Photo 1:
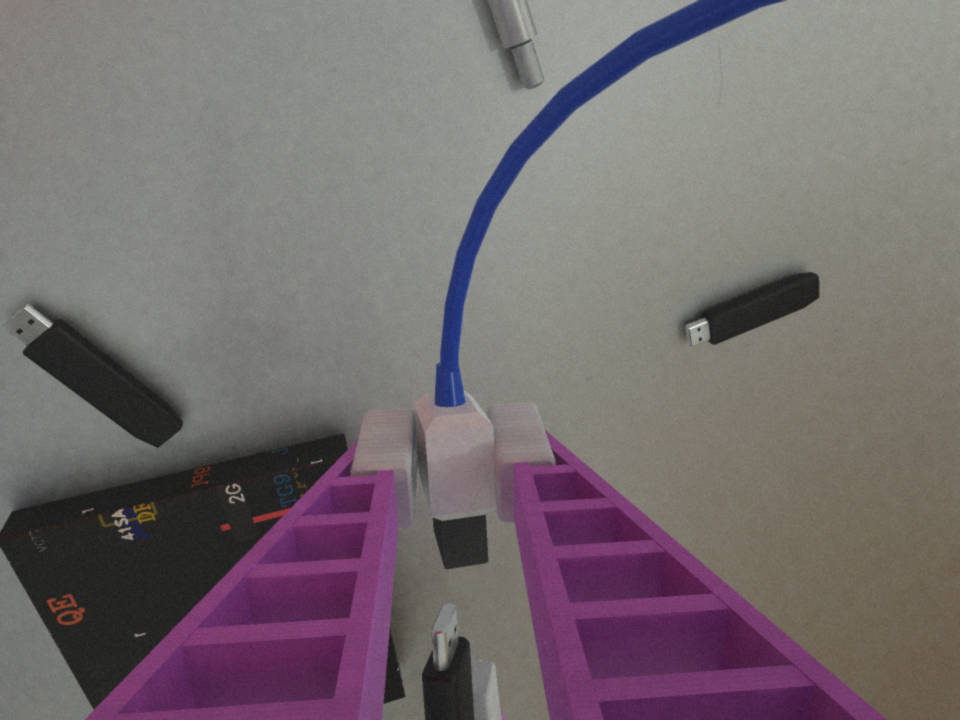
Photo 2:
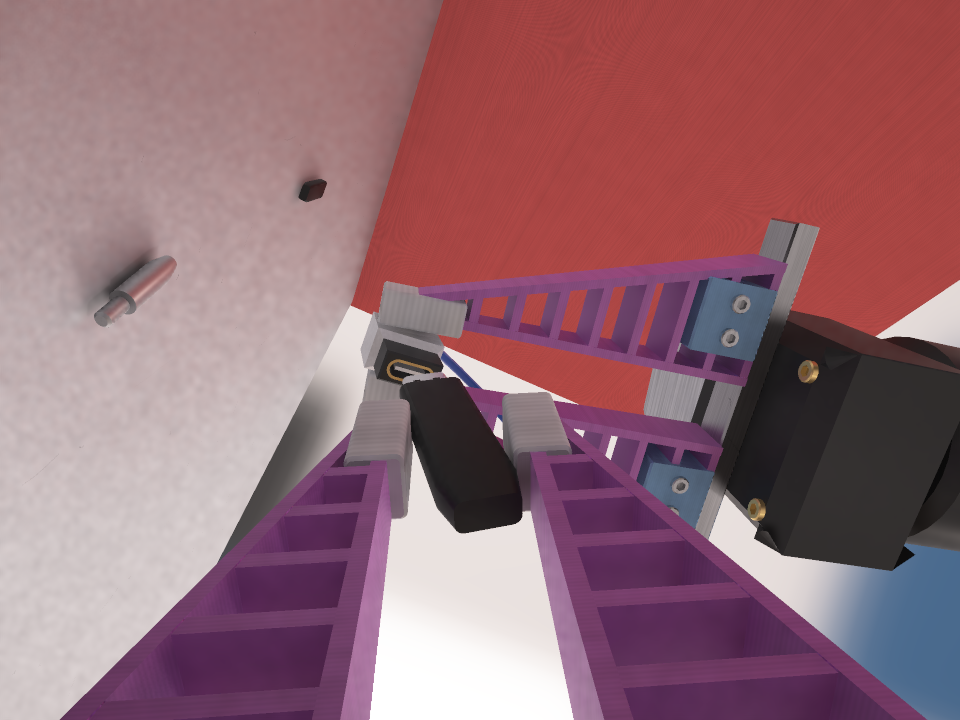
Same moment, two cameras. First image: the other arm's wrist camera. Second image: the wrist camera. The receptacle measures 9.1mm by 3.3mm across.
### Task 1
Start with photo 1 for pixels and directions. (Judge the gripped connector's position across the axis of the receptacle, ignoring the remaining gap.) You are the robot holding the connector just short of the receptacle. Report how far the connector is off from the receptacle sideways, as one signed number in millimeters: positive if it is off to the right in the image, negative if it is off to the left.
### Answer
-3.3 mm

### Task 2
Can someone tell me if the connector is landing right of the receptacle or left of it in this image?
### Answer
It's landing left of it.

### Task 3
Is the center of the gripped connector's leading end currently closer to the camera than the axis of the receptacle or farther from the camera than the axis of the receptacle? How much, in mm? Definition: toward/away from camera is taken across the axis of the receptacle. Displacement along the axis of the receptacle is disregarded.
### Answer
closer, 0.2 mm

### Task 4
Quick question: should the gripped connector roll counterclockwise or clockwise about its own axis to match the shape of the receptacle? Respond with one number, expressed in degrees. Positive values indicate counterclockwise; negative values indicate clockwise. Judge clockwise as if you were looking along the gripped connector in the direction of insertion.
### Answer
-23
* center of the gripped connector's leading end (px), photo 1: [443, 617]
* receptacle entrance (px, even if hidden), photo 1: [459, 547]
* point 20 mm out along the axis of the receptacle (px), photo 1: [467, 658]
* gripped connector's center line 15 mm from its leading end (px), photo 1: [449, 698]
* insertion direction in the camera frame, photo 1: [-0.05, -0.98, -0.21]
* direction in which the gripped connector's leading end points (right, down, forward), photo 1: [-0.05, -0.98, -0.19]
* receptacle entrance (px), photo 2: [410, 373]
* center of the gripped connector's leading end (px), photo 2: [424, 379]
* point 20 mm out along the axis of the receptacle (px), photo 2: [425, 413]
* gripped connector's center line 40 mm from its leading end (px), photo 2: [476, 487]
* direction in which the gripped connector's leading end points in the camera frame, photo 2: [-0.26, -0.33, 0.91]
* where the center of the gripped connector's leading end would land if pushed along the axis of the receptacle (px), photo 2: [415, 358]
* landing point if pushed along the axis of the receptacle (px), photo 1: [438, 550]
